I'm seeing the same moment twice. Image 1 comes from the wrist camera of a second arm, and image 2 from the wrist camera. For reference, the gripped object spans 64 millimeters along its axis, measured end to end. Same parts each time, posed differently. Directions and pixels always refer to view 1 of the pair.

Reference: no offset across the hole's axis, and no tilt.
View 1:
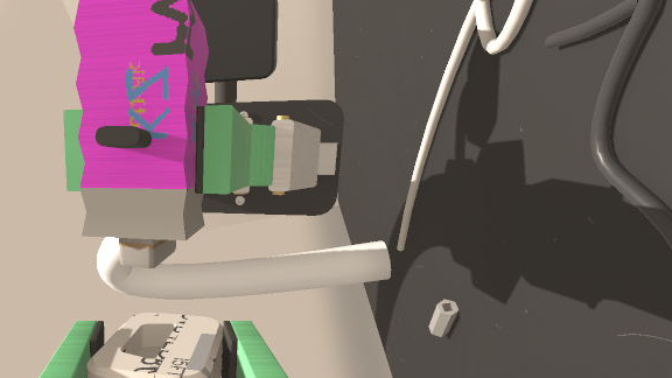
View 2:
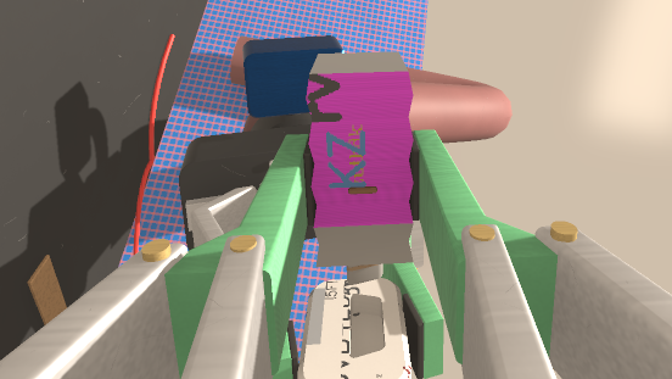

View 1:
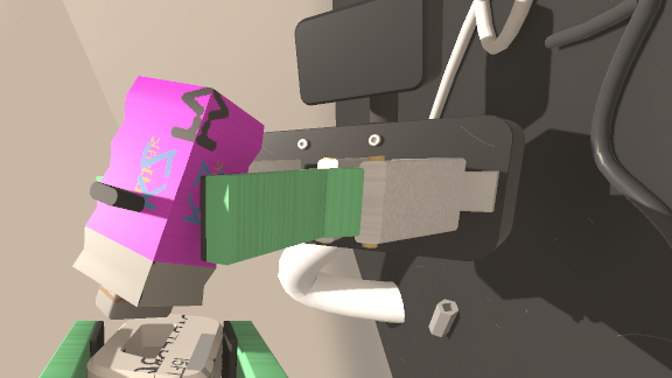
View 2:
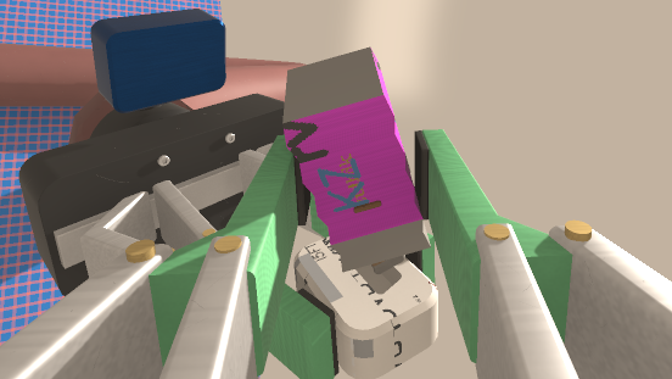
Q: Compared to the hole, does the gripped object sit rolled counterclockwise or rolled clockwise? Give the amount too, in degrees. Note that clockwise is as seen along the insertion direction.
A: clockwise, 26.9°

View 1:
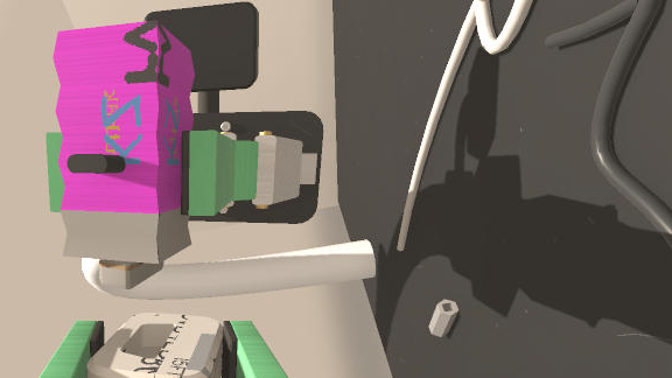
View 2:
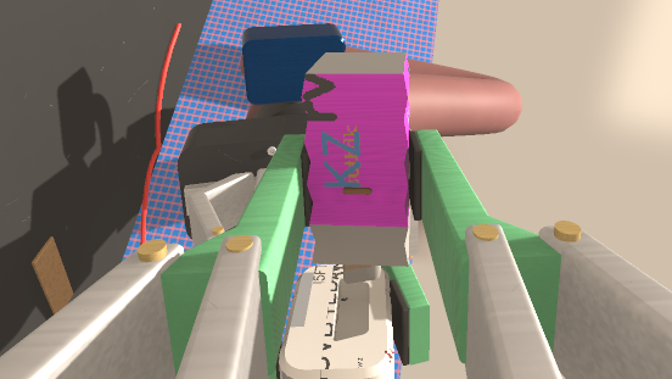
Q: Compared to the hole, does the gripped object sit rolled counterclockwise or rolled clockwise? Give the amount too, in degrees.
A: clockwise, 5.4°

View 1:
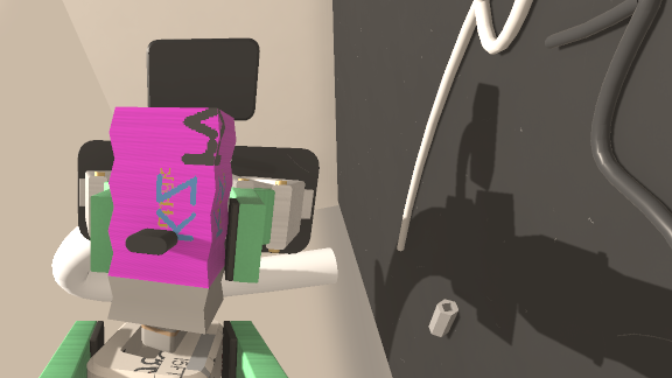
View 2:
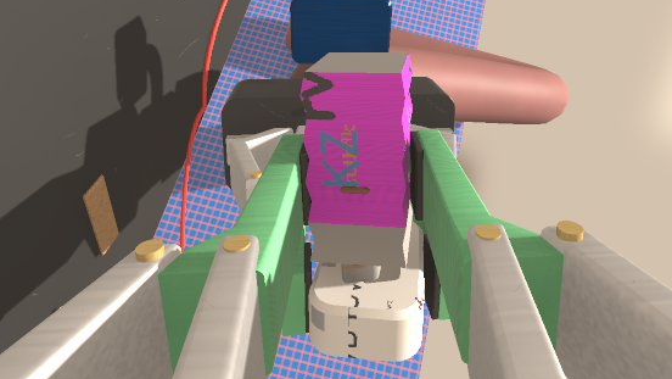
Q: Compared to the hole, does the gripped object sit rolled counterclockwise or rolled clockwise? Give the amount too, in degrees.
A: clockwise, 2.5°
